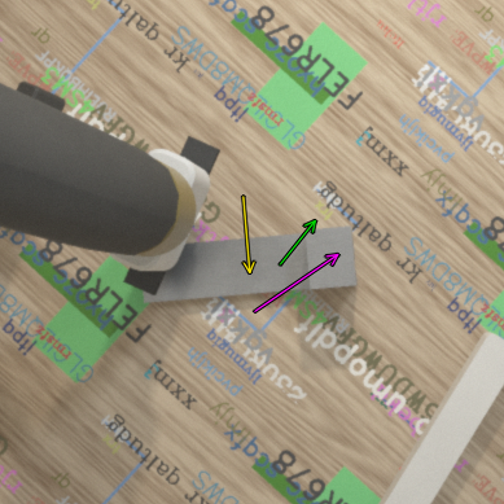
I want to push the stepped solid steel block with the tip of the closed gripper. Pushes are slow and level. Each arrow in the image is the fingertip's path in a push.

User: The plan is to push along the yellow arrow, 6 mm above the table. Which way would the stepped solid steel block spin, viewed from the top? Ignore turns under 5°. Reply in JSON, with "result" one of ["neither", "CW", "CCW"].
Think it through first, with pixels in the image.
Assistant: The push goes from (243, 196) to (249, 272).
In the image, it goes mostly down.
The center of mass is at (283, 262).
The push's line passes left of the center of mass.
Pushing down, left of the center of mass, turns it counterclockwise.
Answer: {"result": "CCW"}
